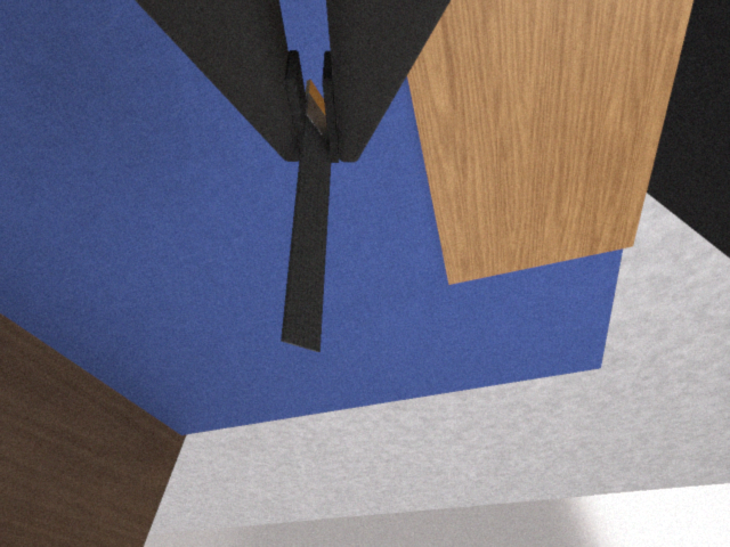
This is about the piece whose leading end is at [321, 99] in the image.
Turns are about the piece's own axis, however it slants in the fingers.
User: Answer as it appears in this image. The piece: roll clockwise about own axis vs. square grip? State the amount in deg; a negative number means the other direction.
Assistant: -25
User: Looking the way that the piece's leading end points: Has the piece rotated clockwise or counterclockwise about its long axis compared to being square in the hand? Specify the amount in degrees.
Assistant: counterclockwise, 25 degrees
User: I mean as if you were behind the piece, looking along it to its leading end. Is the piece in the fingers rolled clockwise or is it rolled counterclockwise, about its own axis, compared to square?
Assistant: counterclockwise
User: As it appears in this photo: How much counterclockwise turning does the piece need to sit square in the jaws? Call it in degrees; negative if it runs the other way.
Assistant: -25
